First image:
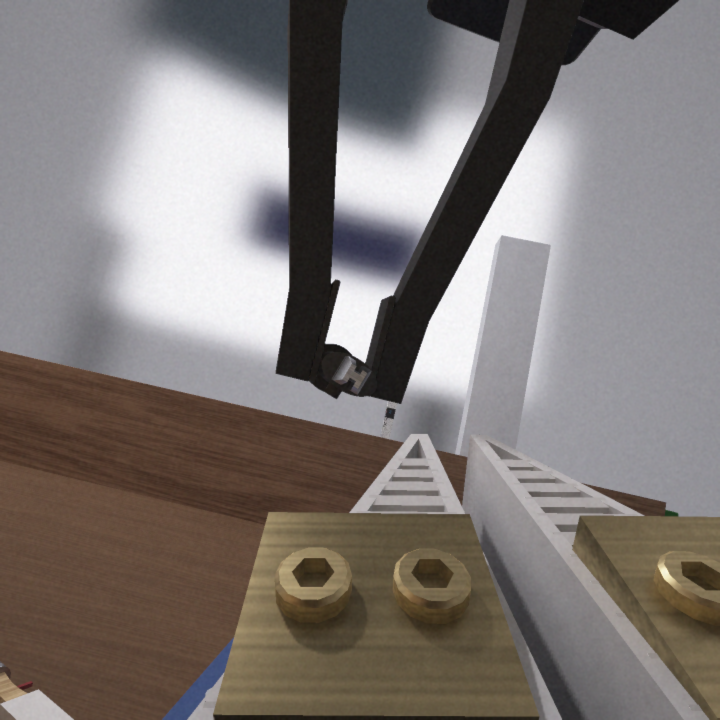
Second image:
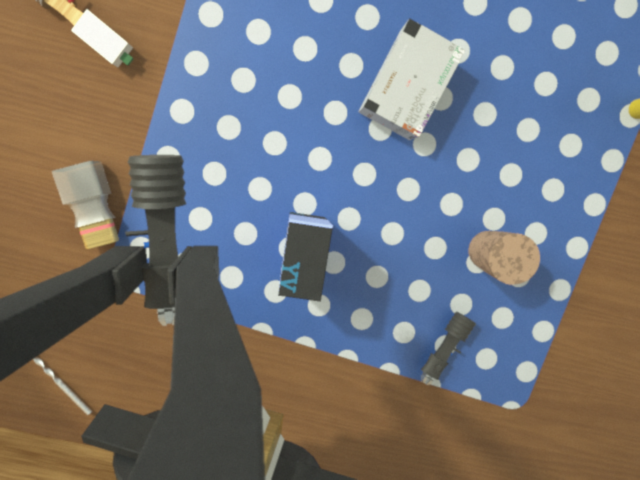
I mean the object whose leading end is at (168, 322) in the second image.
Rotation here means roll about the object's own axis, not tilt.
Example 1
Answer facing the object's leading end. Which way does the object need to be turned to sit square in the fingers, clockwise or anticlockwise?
Anticlockwise

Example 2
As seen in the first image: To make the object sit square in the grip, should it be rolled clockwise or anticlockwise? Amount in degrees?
Anticlockwise, 17°
